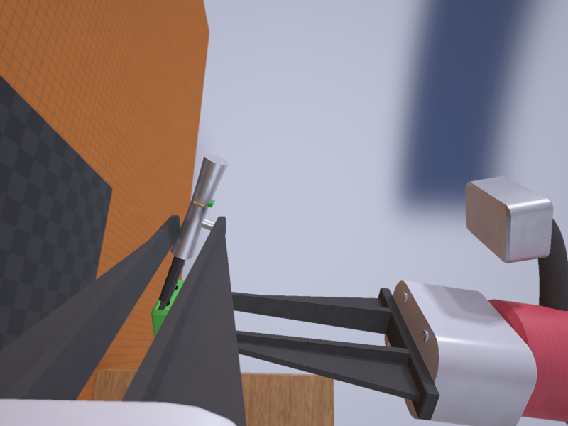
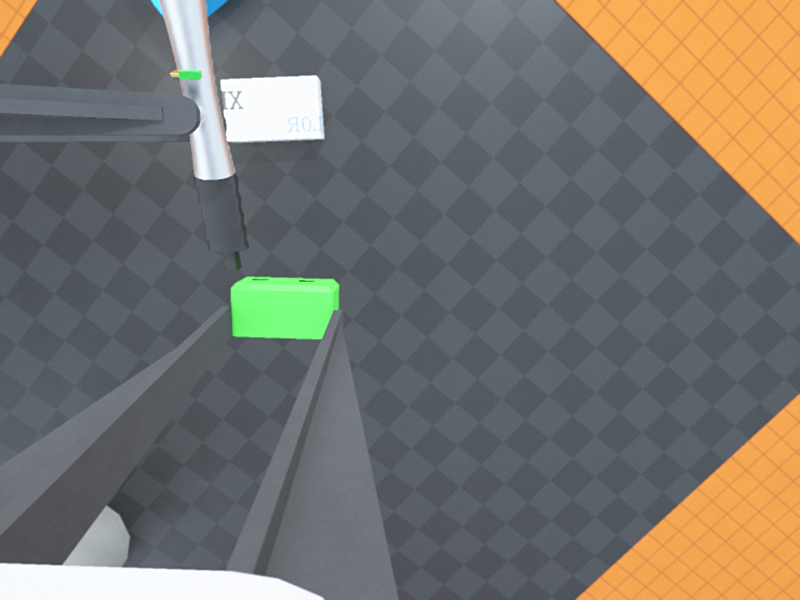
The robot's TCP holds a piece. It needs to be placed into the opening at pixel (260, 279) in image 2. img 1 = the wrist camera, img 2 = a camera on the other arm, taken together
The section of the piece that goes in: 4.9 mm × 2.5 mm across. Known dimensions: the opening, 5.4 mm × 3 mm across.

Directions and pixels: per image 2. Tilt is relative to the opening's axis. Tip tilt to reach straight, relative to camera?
21° toward the camera.
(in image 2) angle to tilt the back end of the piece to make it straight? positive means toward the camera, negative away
-21°
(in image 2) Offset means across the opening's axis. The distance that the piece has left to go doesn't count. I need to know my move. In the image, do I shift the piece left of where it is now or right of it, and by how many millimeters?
Right of it, 8.0 mm
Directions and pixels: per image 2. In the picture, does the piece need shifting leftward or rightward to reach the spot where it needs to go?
It needs shifting rightward.
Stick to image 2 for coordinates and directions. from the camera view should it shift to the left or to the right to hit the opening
to the right
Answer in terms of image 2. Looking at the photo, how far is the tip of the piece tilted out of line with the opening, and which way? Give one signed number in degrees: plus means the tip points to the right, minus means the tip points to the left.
7°
